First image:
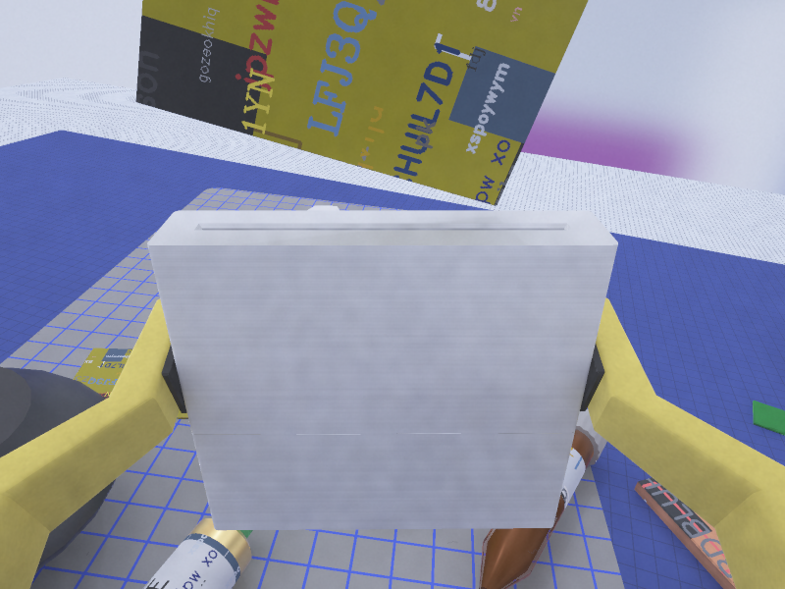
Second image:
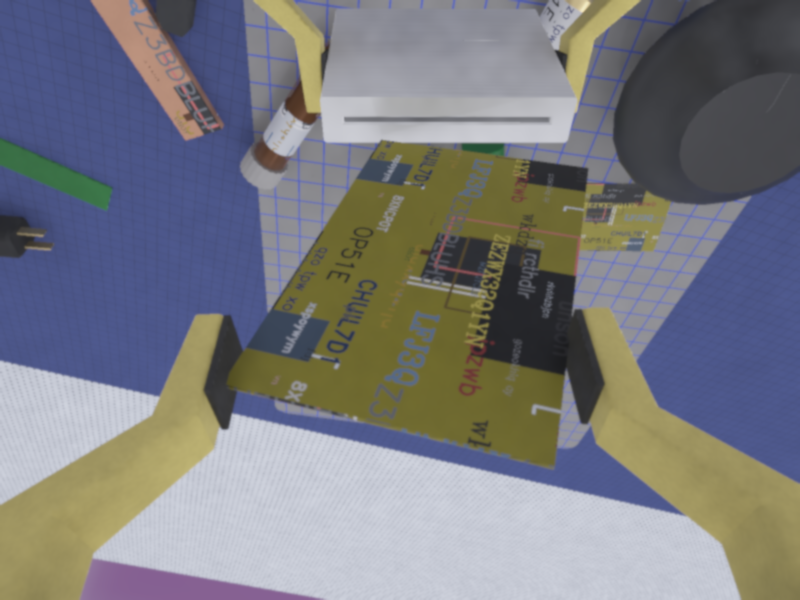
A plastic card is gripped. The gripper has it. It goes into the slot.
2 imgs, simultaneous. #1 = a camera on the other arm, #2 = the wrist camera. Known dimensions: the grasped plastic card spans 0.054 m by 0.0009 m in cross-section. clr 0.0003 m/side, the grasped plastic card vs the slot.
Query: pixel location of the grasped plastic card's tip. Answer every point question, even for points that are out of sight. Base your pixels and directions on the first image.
(327, 156)
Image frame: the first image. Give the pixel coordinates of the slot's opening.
(383, 226)
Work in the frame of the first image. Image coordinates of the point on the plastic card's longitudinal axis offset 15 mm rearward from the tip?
(354, 52)
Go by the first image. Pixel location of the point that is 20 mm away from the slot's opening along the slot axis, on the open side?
(383, 85)
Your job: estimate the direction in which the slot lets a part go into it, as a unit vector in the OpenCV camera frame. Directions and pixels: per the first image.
[0.00, 0.86, 0.51]
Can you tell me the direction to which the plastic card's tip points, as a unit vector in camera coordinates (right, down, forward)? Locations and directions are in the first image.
[-0.30, 0.80, 0.52]
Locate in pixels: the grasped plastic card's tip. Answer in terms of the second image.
(480, 154)
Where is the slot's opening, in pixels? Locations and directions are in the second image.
(447, 120)
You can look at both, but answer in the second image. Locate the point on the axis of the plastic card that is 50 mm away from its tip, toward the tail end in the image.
(433, 277)
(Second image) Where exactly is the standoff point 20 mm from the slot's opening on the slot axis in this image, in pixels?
(453, 163)
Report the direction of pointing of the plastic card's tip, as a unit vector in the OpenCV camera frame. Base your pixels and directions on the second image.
[0.29, -0.67, 0.69]
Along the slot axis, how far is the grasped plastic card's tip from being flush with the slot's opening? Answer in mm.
9.2 mm
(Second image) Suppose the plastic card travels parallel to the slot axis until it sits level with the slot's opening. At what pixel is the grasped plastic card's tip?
(477, 135)
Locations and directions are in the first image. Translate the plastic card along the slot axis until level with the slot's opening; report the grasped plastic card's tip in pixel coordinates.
(330, 215)
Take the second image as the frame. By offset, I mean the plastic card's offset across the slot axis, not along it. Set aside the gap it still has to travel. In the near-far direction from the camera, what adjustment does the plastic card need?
Move it nearer the camera.
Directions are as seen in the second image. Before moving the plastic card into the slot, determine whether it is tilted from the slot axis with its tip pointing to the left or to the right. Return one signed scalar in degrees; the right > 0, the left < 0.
16
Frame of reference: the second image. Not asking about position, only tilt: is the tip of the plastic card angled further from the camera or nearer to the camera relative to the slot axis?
further
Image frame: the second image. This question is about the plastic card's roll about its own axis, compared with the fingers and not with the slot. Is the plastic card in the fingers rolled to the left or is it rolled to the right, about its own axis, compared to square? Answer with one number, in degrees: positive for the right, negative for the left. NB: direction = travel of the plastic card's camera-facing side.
0
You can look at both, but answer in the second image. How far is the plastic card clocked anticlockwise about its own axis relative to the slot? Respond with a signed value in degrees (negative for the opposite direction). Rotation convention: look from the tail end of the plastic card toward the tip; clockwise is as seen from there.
1
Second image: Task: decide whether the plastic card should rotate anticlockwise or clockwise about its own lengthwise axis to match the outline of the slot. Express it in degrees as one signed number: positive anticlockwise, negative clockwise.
-1
